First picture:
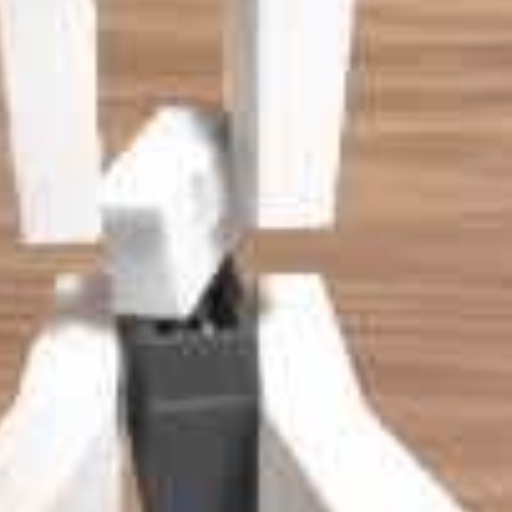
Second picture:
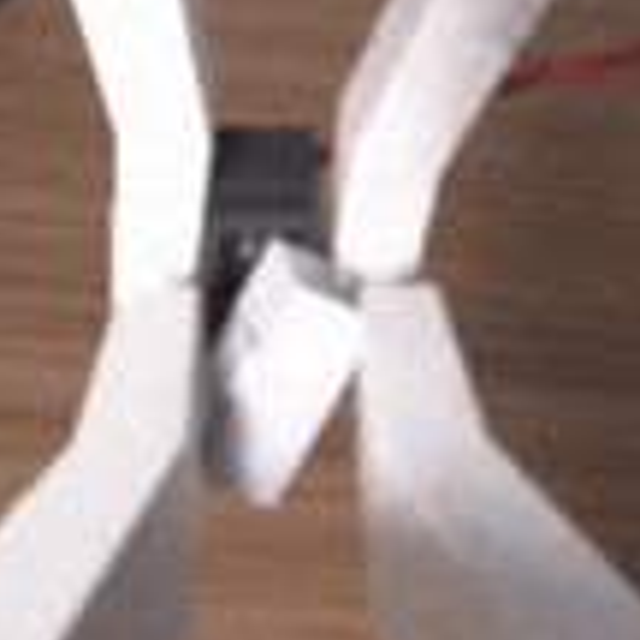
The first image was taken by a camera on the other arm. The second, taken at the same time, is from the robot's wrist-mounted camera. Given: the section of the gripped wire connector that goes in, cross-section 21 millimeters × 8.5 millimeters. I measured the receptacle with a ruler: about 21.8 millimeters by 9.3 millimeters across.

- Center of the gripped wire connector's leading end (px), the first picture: (185, 264)
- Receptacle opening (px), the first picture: (185, 286)
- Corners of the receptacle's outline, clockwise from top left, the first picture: (135, 249), (211, 244), (242, 329), (156, 335)
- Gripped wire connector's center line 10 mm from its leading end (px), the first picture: (169, 187)
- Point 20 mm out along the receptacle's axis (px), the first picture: (183, 121)
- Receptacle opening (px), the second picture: (262, 318)
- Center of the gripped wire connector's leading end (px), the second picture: (262, 333)
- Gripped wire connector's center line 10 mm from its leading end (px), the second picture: (278, 378)
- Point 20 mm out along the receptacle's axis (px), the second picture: (261, 427)
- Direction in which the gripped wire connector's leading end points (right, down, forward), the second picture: [-0.18, -0.26, 0.95]
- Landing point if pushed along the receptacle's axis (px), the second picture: (262, 320)
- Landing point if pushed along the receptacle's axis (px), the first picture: (185, 285)
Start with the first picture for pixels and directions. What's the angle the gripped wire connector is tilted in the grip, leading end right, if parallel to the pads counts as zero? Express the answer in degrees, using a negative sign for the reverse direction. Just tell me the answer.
10.0
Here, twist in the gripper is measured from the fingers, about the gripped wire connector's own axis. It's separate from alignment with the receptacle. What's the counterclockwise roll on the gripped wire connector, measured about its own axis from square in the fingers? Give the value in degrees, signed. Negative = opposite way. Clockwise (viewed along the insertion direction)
-29.1
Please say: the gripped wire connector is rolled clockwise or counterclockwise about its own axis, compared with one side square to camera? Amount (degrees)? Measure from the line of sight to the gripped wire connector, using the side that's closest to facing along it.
Clockwise, 27.1°
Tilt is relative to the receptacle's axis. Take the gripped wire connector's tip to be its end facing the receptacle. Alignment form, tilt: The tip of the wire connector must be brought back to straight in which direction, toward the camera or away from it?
The tip must be brought back 5.3° toward the camera.
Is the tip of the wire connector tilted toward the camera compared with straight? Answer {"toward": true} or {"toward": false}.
{"toward": false}
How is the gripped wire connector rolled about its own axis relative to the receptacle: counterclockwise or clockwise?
Clockwise
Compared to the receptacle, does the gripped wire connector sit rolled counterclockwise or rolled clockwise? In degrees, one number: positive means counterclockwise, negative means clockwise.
-29.4
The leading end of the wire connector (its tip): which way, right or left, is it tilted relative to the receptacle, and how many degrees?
Right, 9.4°
